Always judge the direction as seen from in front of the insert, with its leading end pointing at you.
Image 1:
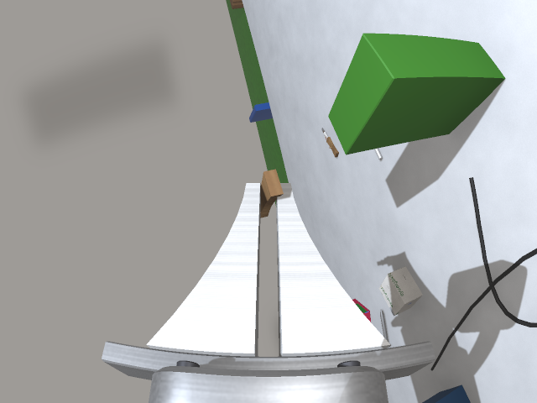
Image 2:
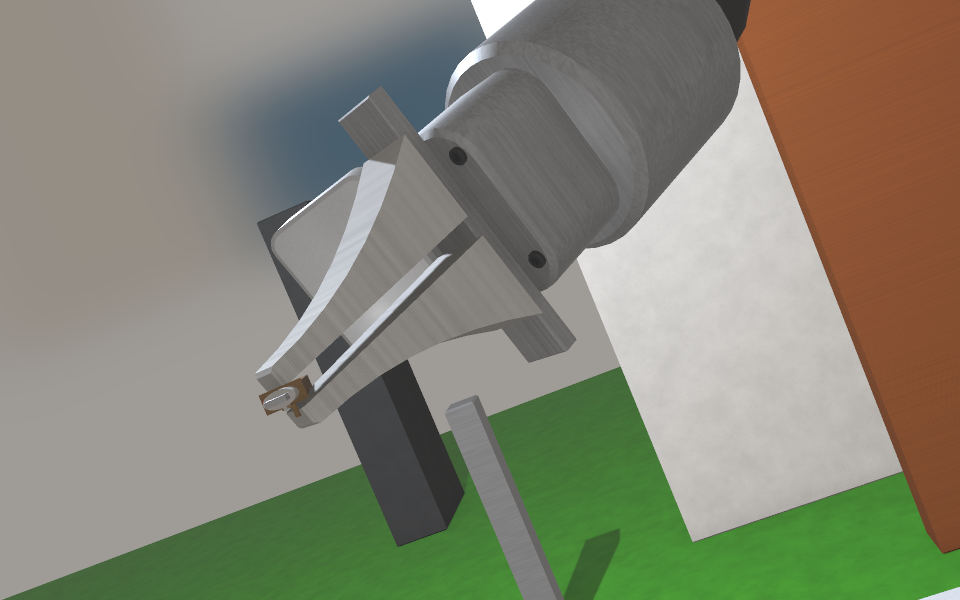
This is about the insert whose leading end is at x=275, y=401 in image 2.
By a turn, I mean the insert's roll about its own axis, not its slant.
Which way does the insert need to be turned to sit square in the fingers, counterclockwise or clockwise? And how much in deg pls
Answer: 16.3 deg counterclockwise
